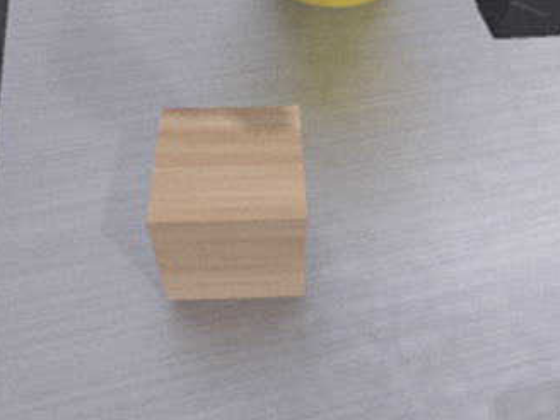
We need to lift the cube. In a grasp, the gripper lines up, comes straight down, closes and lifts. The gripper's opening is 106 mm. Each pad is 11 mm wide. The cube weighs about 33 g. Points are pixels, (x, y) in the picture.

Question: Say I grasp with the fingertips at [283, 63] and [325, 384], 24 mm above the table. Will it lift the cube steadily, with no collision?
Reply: Yes.
